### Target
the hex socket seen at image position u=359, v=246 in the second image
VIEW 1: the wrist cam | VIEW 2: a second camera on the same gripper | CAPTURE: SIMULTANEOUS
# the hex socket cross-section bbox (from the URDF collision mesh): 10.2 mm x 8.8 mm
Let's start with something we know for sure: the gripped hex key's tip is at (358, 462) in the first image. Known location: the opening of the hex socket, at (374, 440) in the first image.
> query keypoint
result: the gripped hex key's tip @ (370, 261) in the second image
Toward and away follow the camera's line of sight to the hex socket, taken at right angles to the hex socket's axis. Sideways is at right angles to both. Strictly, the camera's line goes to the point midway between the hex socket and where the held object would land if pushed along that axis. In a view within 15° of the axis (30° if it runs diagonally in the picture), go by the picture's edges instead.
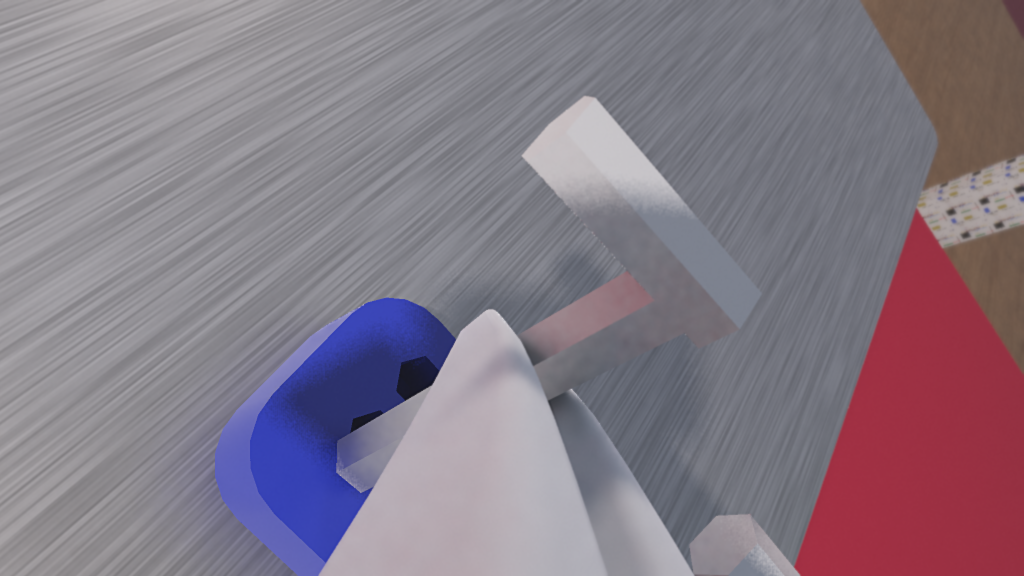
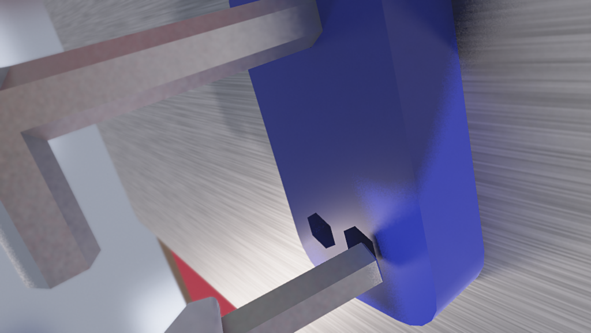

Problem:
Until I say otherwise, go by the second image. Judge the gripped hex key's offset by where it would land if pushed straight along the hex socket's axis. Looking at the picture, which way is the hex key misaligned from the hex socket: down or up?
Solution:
Down
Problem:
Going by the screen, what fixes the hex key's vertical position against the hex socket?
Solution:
Bring it higher
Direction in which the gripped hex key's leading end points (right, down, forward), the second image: [0.88, -0.40, 0.27]
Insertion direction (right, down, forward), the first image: [-0.61, 0.27, 0.74]
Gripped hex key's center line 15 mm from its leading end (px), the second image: (306, 297)
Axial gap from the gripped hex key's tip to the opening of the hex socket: 3 mm
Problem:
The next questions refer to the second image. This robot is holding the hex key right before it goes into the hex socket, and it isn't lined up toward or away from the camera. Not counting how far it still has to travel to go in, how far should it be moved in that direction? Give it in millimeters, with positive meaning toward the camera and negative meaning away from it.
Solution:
-4 mm
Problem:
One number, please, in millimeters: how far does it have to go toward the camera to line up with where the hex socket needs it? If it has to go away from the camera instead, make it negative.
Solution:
-4 mm
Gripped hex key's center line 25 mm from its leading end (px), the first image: (464, 405)
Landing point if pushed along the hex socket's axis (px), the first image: (351, 463)
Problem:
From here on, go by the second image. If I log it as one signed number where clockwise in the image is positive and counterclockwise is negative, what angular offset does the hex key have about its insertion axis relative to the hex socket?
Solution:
-5°
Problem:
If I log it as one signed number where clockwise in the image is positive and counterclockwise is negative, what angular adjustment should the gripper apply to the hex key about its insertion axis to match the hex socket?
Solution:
5°
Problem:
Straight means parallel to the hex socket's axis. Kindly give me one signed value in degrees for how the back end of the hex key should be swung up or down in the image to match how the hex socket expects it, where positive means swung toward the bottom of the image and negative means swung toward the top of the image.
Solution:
+7°
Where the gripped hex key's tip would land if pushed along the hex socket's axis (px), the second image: (378, 255)
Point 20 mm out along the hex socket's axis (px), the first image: (441, 424)
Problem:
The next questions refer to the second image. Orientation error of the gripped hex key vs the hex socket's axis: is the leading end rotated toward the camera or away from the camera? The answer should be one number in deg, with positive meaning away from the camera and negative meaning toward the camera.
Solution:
-12
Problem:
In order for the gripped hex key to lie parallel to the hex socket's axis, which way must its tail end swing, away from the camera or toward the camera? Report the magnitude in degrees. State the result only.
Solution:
12° toward
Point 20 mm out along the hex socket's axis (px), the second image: (288, 297)
